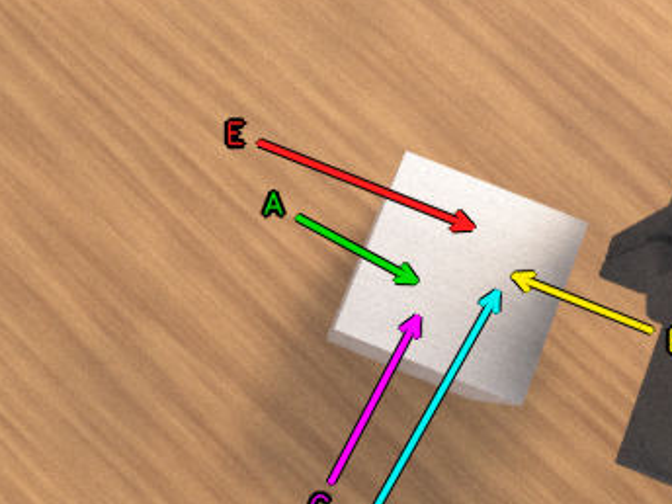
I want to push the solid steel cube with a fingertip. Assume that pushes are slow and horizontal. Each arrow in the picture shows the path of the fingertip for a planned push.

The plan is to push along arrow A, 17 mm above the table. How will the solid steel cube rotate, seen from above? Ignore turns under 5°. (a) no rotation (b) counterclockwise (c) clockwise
a

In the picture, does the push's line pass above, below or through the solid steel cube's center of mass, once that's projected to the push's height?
Through it

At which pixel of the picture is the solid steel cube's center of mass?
[442, 288]

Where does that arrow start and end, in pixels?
From [298, 217] to [414, 280]
